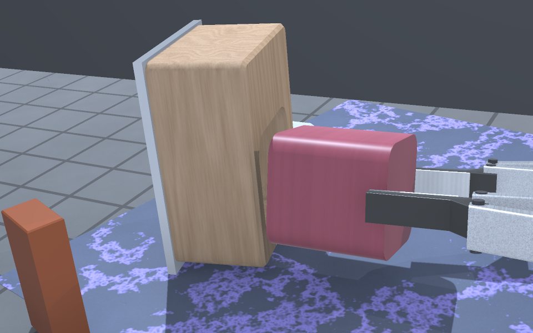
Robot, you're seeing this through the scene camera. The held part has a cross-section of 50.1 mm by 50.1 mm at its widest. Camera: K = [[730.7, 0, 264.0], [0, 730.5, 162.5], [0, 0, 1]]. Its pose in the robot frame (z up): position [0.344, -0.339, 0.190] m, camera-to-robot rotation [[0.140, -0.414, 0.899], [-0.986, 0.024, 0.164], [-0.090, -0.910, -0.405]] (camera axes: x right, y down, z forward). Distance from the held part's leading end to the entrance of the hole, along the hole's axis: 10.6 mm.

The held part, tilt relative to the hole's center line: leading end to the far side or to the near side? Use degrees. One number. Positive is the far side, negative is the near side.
+8
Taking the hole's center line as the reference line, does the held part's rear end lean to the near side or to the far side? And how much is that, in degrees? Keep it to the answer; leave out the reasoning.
near side, 8°
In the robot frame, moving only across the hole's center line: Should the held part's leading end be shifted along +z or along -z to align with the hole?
-z
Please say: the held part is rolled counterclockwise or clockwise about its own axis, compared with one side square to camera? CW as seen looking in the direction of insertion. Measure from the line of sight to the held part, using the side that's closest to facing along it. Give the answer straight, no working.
counterclockwise
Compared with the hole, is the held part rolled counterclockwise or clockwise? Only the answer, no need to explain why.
clockwise
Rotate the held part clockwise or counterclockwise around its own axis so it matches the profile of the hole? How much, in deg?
counterclockwise, 15°
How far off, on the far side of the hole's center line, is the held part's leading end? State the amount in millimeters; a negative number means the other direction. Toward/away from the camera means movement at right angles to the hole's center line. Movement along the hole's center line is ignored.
-16
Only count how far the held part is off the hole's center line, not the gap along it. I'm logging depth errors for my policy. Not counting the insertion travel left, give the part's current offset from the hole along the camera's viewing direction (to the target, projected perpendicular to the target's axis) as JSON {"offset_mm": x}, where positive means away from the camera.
{"offset_mm": -16}
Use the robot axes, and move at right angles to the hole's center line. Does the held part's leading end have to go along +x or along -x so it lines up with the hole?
+x
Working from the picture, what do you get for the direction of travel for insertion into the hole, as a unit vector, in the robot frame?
[0.13, 0.99, 0.00]
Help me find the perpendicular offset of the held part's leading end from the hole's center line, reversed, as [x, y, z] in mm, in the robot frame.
[17.1, -2.2, -2.0]
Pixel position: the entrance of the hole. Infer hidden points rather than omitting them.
(276, 169)
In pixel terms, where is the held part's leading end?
(289, 182)
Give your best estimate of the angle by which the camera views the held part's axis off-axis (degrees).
68°
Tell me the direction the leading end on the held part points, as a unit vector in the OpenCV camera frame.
[-0.91, -0.10, 0.41]
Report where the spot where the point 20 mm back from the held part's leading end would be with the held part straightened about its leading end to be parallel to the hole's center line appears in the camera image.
(331, 183)
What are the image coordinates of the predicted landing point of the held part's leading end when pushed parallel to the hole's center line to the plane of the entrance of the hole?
(267, 181)
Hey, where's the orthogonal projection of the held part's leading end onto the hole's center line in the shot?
(297, 170)
